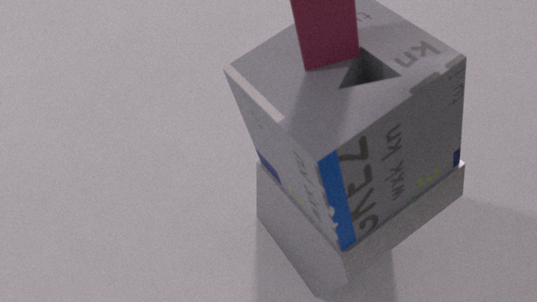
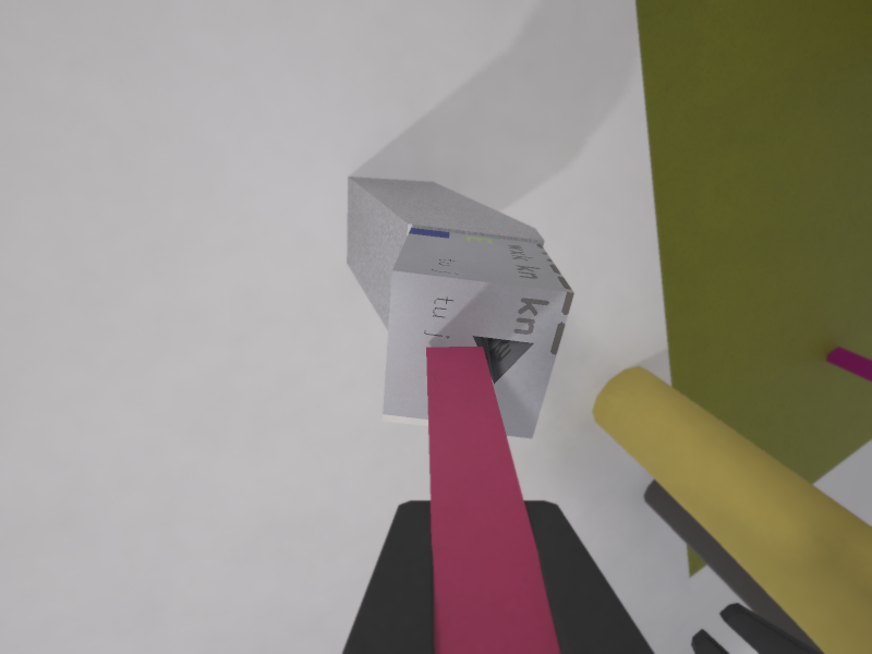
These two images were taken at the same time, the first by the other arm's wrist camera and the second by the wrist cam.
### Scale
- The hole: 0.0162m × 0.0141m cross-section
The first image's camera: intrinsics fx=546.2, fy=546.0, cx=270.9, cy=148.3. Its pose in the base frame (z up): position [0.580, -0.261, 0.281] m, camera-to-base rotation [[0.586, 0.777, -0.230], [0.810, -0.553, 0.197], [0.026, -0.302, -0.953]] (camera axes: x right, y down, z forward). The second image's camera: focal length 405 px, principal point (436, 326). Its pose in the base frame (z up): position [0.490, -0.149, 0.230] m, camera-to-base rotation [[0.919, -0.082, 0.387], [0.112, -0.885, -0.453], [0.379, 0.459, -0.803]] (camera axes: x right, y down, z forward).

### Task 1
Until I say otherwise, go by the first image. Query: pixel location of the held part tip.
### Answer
(328, 52)
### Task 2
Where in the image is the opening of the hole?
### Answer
(366, 70)
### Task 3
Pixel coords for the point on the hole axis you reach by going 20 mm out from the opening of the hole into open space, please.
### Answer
(358, 7)
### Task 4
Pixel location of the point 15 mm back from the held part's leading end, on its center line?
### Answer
(322, 10)
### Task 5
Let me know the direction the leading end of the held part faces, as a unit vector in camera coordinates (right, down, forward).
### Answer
[0.19, 0.54, 0.82]
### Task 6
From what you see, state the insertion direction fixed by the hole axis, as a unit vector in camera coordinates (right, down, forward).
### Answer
[0.23, 0.60, 0.76]
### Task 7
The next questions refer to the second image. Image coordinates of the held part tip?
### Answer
(454, 360)
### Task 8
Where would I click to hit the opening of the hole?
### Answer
(500, 354)
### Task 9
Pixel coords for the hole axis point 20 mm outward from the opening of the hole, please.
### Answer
(508, 401)
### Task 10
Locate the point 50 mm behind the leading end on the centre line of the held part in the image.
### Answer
(477, 534)
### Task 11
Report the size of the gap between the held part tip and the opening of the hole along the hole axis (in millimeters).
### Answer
0.7 mm
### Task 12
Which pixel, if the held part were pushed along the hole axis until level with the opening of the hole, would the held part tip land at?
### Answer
(454, 359)
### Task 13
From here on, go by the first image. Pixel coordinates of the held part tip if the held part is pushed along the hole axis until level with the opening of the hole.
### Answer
(328, 54)
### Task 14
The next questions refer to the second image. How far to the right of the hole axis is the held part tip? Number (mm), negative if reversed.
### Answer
-12.3
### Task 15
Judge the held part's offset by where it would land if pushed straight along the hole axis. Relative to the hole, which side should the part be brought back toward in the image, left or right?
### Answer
Right
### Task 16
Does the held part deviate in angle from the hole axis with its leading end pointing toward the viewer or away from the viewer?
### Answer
toward
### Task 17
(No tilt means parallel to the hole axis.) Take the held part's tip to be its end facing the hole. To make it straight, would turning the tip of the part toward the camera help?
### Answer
No
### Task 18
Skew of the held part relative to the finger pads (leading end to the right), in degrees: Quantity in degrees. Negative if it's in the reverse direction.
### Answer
-1
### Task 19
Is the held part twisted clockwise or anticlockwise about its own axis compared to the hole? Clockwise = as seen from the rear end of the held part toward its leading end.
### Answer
anticlockwise
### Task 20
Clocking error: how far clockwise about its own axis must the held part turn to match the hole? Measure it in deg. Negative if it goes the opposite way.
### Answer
6
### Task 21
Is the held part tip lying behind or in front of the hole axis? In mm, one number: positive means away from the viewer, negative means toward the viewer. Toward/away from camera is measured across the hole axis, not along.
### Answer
0.3
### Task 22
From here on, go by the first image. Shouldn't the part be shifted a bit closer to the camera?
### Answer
Yes
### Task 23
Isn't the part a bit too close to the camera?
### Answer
No
